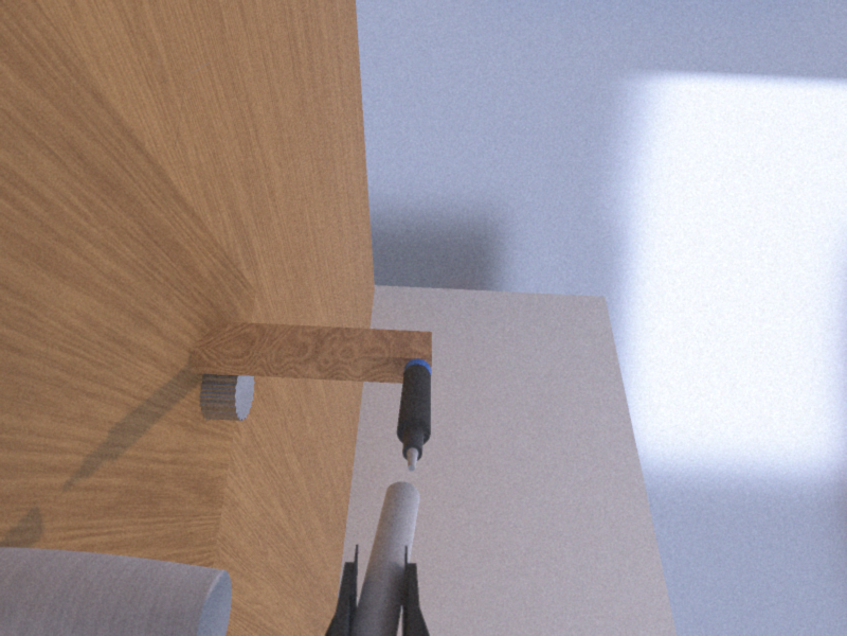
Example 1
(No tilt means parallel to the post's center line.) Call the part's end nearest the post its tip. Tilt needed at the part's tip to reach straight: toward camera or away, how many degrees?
Away, 7°

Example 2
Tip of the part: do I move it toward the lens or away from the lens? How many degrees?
Away from the lens, 7°

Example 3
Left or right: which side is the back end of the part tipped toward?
Left

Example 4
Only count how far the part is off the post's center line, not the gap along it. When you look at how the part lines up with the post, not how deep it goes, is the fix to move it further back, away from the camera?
No

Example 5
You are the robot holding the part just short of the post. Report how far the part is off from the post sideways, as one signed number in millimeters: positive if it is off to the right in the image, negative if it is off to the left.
-2 mm
